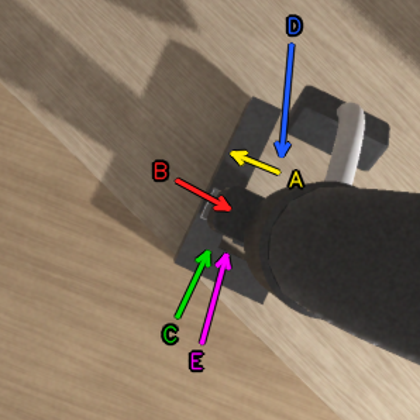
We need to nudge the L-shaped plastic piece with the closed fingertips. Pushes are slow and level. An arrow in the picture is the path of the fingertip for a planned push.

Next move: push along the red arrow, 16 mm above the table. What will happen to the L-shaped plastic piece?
It slides along with almost no turn.
